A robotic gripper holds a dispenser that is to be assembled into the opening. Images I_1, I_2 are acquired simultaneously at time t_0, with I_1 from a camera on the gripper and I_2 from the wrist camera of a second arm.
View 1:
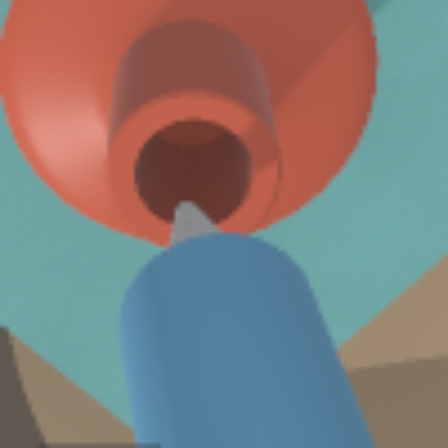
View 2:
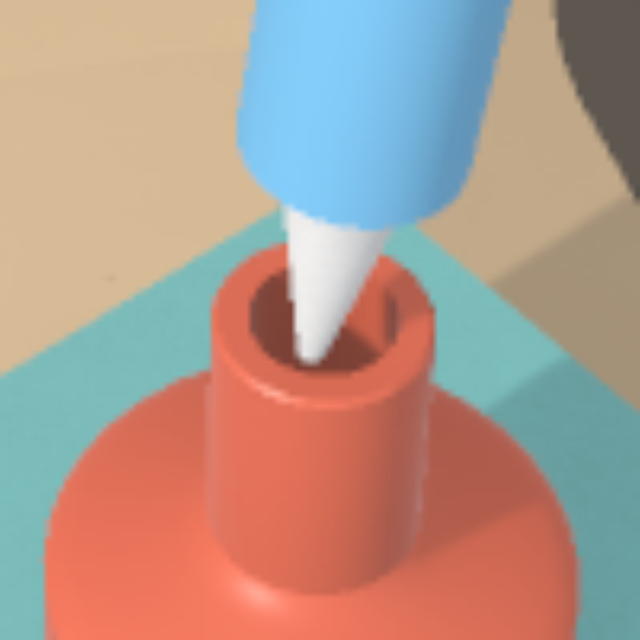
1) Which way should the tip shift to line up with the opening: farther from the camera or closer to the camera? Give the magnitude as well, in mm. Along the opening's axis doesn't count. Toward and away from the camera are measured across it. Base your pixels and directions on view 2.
farther, 3.4 mm
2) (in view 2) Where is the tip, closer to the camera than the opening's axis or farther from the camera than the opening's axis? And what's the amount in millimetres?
closer, 3.4 mm
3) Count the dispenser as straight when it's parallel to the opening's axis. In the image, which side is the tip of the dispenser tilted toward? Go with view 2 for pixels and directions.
Left
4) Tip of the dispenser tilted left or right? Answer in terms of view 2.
Left
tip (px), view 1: [186, 210]
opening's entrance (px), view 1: [193, 174]
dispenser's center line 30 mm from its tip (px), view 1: [234, 380]
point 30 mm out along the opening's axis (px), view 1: [202, 338]
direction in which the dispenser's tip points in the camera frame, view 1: [-0.14, -0.45, 0.88]
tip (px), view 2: [311, 351]
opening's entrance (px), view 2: [323, 317]
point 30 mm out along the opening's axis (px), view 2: [340, 5]
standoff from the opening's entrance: 0.2 mm
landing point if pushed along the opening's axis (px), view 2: [311, 353]
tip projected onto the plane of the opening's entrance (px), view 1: [186, 209]
